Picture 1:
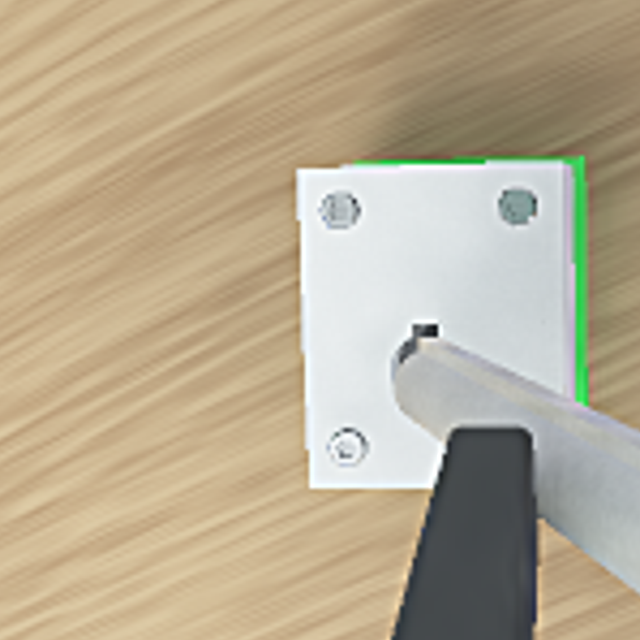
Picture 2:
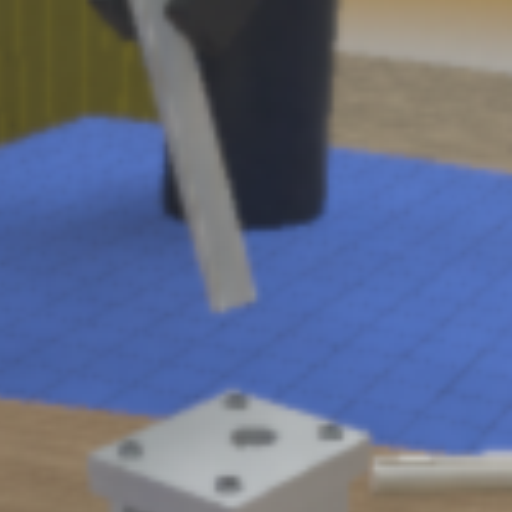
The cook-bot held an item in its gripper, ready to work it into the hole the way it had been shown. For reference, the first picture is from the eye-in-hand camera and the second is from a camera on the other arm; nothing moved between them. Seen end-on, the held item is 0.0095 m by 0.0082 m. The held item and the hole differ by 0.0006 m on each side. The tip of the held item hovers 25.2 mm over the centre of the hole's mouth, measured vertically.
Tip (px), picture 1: x=429, y=386
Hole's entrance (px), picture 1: x=425, y=371
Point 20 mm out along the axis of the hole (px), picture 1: x=401, y=394
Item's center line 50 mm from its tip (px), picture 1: x=584, y=483
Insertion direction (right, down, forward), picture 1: [0.01, -0.24, 0.97]
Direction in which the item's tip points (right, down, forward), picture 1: [-0.36, -0.24, 0.90]
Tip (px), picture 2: x=235, y=305
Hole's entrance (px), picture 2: x=254, y=436
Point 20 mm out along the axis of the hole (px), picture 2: x=257, y=335
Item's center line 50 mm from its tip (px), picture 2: x=165, y=37
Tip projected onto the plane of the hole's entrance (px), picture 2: x=232, y=433
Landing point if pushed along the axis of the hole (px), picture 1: x=456, y=357
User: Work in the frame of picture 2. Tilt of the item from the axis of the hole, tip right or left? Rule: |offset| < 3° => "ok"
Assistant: Right
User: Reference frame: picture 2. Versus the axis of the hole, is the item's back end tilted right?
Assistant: No
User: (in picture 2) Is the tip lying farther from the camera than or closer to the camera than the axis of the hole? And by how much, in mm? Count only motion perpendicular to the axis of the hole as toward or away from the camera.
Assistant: Farther, 1 mm
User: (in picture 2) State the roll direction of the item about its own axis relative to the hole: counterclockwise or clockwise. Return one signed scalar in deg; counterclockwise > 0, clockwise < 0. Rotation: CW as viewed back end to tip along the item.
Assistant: 0
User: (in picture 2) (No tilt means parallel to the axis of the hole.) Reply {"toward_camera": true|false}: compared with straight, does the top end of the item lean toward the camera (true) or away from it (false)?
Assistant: {"toward_camera": false}
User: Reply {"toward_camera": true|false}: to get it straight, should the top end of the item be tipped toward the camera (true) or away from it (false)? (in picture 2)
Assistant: {"toward_camera": true}
